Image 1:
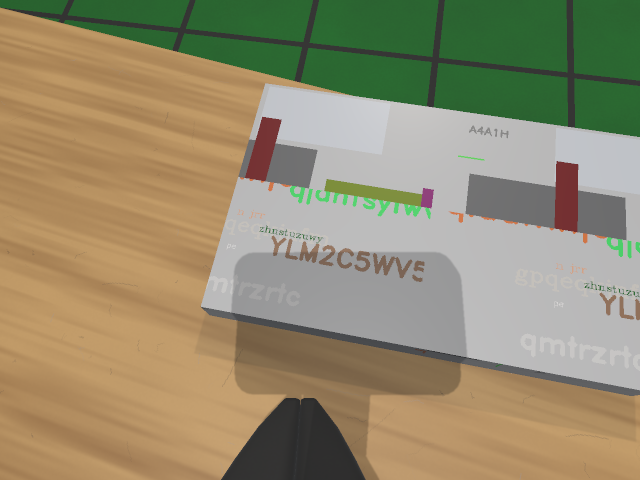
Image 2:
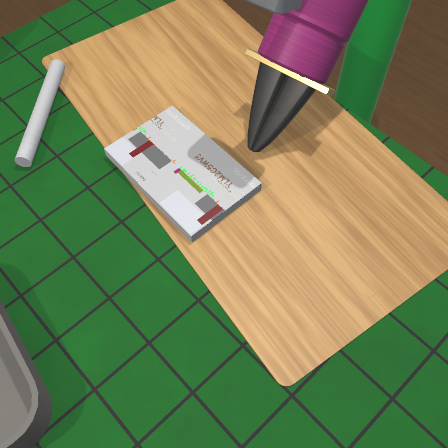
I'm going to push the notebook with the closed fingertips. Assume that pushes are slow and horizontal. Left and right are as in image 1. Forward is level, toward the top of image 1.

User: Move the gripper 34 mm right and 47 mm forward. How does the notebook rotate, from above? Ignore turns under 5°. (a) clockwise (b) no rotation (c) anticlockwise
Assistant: b

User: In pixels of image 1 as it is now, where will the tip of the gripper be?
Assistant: [404, 261]

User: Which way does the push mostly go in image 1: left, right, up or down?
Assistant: up

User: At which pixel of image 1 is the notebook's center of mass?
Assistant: [430, 224]

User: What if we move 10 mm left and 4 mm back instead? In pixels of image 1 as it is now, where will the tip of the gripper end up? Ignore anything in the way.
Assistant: [267, 425]
